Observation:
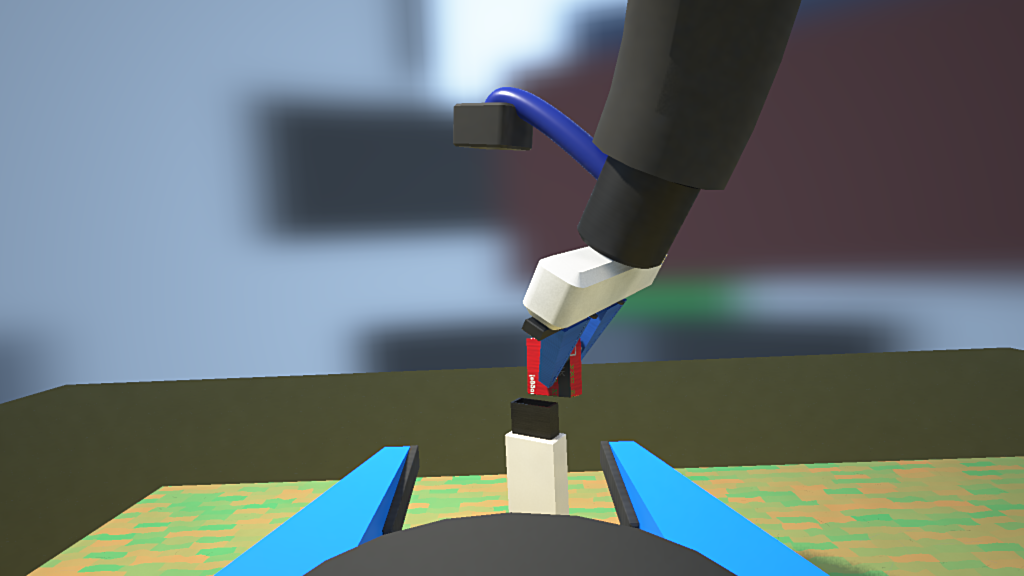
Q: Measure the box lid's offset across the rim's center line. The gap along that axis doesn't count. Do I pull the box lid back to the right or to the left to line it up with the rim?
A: left
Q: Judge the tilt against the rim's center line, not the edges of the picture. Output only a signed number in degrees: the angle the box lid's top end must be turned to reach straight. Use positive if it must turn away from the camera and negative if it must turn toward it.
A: -7
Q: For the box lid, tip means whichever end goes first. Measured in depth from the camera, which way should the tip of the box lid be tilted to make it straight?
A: Away from the camera
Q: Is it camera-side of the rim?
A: No.
